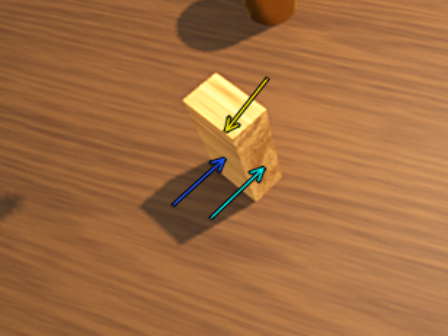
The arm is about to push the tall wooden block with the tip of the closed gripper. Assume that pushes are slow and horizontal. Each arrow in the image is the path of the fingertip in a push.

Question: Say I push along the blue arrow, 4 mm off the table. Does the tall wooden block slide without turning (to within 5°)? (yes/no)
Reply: no
